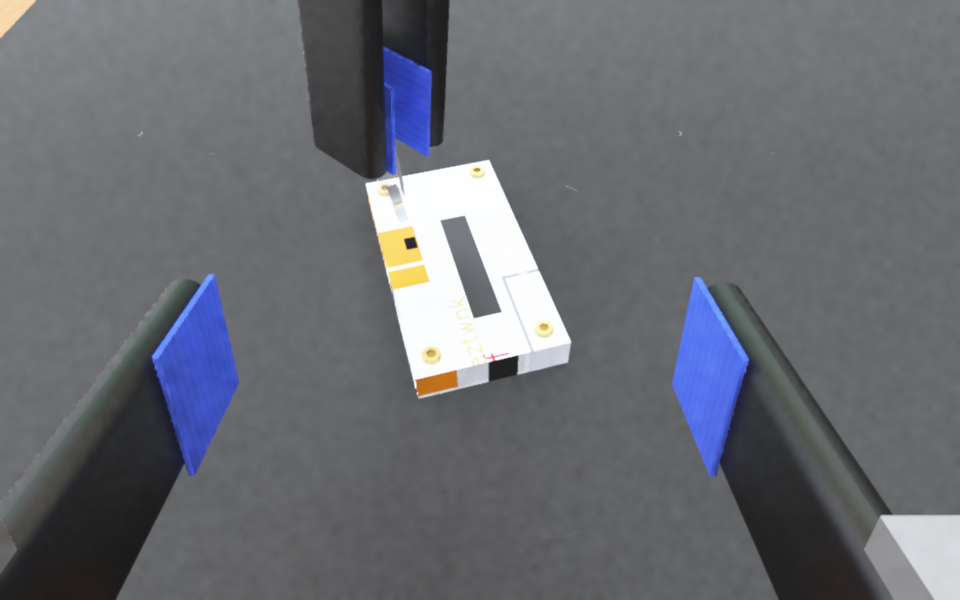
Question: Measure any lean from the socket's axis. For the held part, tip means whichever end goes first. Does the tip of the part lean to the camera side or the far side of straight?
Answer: It leans to the camera side, by 18.9°.
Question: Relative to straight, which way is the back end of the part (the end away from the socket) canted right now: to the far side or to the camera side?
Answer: Far side
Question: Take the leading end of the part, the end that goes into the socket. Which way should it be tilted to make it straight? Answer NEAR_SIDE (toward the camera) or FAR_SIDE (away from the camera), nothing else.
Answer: FAR_SIDE
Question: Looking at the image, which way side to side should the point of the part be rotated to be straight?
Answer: Left
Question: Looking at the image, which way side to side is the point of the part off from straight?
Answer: Right
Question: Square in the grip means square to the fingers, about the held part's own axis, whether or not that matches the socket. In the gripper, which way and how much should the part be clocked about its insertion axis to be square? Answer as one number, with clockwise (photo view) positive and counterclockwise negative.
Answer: -31.2°
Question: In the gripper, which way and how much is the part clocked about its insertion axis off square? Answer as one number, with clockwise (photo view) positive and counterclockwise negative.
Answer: 31.2°
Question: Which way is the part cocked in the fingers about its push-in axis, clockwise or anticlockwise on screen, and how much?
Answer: clockwise, 31.2°
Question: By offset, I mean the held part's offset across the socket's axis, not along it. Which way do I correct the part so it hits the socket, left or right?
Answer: right
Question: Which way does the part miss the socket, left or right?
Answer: left
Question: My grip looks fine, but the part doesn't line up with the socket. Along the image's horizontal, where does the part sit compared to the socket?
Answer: To the left of it.
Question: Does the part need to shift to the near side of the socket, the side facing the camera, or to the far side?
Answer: far
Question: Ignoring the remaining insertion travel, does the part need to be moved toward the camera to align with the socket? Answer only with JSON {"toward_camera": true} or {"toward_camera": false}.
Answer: {"toward_camera": false}
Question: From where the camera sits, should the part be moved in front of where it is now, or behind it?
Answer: behind
